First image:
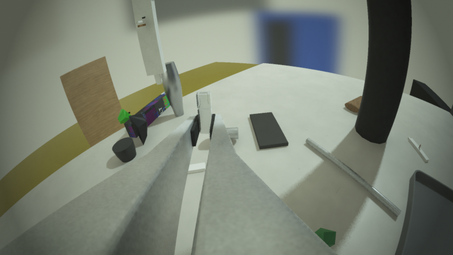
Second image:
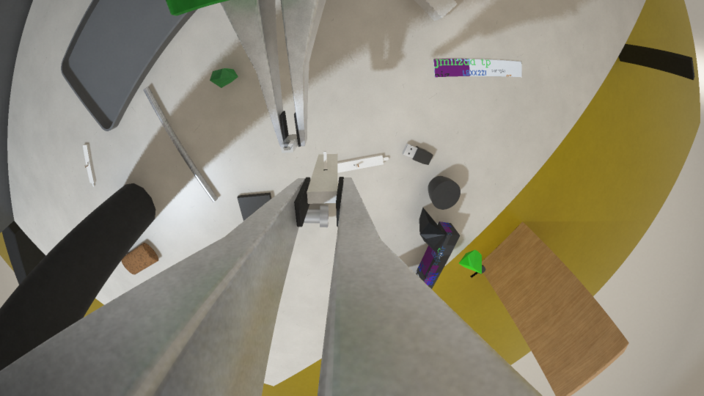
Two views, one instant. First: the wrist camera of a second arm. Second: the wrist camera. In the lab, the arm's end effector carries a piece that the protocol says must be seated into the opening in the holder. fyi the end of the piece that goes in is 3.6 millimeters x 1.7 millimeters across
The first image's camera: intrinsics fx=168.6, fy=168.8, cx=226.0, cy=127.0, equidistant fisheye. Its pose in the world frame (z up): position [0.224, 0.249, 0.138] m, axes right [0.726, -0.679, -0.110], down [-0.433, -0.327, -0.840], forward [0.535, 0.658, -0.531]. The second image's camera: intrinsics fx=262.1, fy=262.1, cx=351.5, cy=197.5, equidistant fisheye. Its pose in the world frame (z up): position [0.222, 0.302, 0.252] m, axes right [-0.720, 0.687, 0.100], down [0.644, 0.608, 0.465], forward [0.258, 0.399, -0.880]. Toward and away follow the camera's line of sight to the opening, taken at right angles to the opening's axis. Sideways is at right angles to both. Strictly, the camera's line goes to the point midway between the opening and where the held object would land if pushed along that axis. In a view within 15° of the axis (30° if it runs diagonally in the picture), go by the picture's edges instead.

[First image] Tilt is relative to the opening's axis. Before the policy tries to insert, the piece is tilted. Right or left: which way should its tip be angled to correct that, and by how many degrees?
Left, 4 degrees

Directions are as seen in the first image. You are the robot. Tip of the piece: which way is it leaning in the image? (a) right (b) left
a

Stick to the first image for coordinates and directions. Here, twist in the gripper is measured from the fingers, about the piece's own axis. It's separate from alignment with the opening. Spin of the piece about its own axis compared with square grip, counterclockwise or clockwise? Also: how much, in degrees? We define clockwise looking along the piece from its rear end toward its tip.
Unclear from this view: somewhere between 17 degrees clockwise and 21 degrees counterclockwise. A closer look or another angle would help.

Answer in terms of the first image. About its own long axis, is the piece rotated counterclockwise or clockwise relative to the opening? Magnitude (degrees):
Unclear from this view: probably between 23 degrees clockwise and 15 degrees counterclockwise. I'd look again from closer, or from another side.

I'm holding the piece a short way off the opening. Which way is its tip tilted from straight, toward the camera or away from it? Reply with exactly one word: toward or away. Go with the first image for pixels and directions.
away

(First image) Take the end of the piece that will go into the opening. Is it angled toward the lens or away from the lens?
Away from the lens

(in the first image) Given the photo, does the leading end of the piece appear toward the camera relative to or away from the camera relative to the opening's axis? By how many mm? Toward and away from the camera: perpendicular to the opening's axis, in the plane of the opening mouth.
9.8 mm away

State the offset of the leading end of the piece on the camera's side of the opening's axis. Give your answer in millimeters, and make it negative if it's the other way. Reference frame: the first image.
-9.8

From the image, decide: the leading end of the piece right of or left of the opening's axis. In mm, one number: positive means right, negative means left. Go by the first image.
-22.3

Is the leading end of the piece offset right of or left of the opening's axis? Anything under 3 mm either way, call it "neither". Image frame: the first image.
Left
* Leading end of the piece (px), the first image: (159, 84)
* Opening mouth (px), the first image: (203, 92)
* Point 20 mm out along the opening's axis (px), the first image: (200, 53)
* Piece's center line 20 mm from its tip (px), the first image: (151, 48)
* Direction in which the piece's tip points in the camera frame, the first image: [0.06, 0.79, 0.61]
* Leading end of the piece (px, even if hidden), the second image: (328, 155)
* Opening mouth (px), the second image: (287, 148)
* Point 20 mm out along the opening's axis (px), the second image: (278, 160)
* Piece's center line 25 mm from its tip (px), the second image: (326, 167)
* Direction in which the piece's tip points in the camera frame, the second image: [-0.05, -0.38, 0.92]
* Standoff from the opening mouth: 5.3 mm
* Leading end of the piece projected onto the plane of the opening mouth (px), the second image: (329, 152)
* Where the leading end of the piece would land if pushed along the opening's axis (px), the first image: (161, 93)

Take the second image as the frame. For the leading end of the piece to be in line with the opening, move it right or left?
Left
